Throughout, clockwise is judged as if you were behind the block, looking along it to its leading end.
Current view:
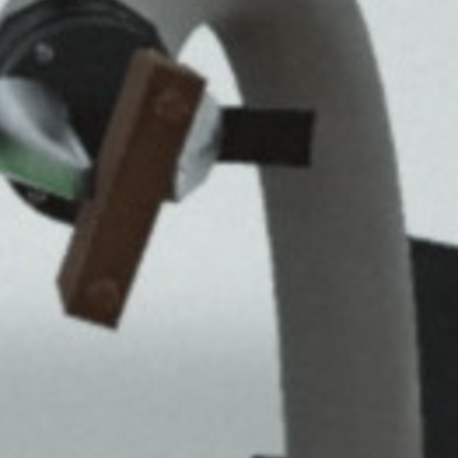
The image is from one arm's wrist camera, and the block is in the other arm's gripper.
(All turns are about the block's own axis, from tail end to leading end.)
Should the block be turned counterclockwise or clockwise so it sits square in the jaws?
Clockwise
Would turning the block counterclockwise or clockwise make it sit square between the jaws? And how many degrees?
15° clockwise
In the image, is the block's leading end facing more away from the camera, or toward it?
Toward
